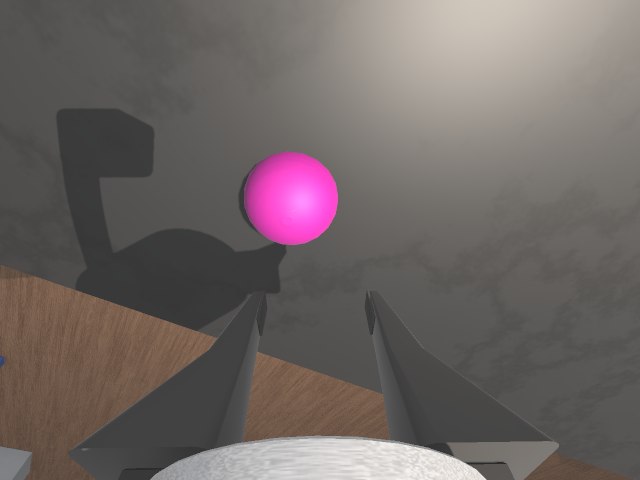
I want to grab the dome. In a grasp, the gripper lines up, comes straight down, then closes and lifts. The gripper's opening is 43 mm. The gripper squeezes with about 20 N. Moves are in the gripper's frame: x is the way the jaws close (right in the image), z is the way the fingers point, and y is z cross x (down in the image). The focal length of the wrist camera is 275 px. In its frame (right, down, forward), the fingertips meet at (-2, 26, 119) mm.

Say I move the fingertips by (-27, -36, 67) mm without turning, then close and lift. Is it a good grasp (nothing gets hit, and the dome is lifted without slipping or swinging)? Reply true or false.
false
